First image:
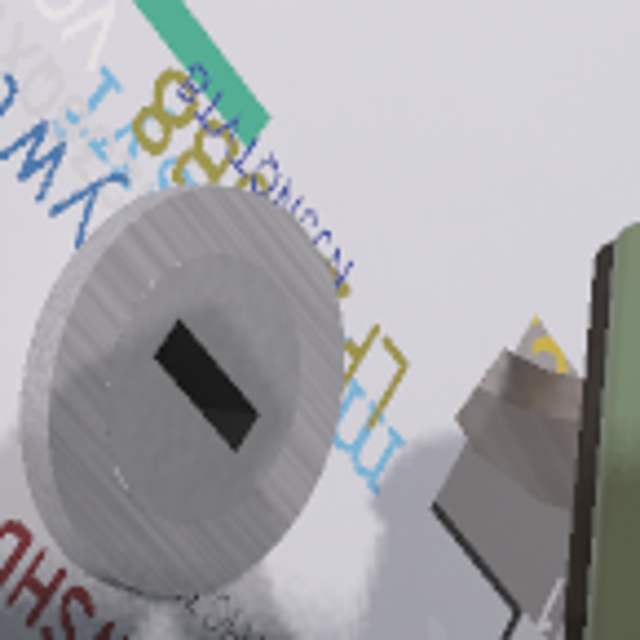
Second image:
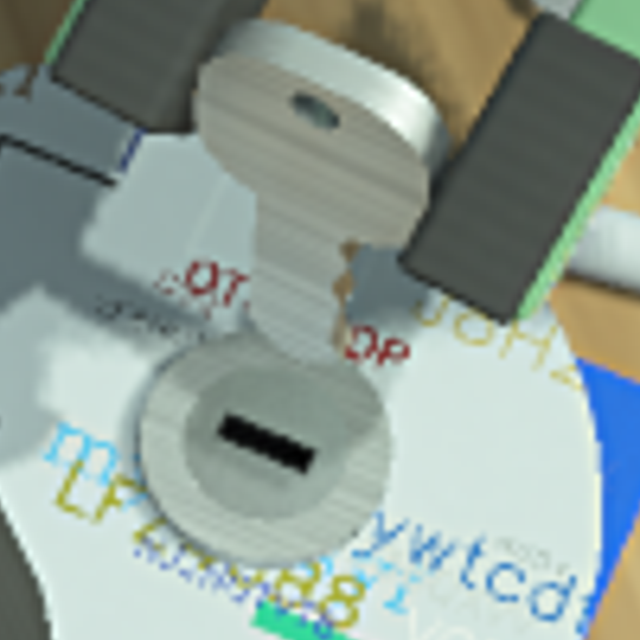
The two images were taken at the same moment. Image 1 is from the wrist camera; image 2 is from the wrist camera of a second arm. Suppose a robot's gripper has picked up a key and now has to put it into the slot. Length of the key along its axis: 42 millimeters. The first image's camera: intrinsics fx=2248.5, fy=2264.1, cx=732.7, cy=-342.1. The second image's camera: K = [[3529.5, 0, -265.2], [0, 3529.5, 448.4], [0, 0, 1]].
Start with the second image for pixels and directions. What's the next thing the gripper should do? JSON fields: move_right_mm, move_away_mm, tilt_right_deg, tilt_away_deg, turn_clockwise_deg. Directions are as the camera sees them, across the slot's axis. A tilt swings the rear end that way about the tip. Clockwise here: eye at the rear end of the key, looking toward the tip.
{"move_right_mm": -1.1, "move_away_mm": -0.5, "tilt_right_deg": 3, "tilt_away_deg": -4, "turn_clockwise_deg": -5}
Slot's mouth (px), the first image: (207, 386)
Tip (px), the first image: (477, 415)
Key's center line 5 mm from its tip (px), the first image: (553, 432)
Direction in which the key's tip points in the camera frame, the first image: [-0.82, 0.02, 0.57]
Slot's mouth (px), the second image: (265, 443)
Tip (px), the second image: (299, 343)
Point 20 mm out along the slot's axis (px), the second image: (284, 352)
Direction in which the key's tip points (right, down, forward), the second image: [0.09, 0.44, 0.89]
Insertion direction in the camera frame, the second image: [0.06, 0.37, 0.93]
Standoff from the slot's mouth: 21.2 mm
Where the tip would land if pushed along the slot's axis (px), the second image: (279, 440)
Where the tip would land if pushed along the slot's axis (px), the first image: (191, 386)
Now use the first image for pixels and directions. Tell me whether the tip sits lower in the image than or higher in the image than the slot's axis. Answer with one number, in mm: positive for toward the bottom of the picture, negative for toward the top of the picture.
0.1
